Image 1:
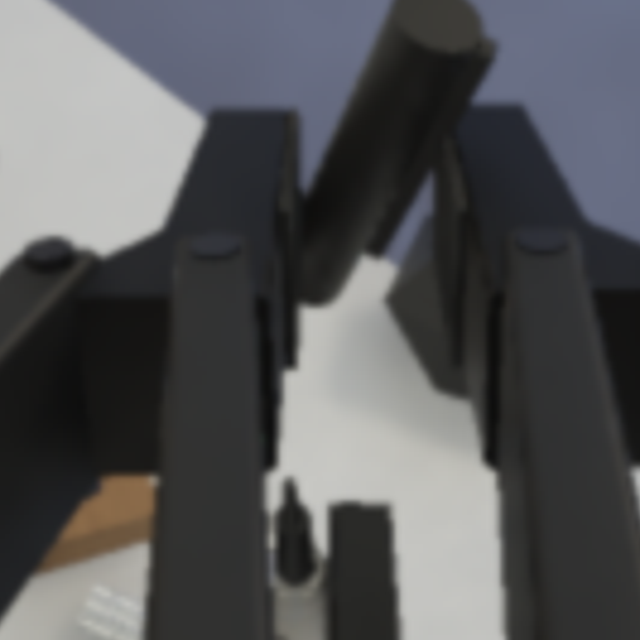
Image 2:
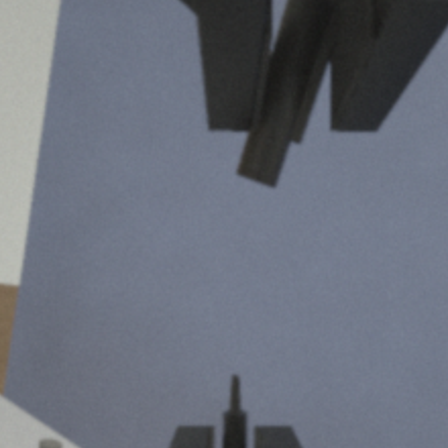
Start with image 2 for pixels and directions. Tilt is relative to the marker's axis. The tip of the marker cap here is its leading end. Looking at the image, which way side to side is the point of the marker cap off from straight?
Left
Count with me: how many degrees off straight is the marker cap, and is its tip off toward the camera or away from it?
7.8 degrees, away from the camera.
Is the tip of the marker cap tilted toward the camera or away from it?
away
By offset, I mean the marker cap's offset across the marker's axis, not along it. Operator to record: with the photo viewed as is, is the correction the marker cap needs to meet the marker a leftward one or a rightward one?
Leftward
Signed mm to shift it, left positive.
4.4 mm
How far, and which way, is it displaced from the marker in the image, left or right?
4.4 mm right
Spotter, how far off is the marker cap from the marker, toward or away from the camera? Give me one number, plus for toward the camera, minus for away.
-1.7 mm
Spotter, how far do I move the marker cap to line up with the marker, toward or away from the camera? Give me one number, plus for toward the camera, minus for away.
+1.7 mm
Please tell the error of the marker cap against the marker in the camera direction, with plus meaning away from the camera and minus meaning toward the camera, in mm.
+1.7 mm
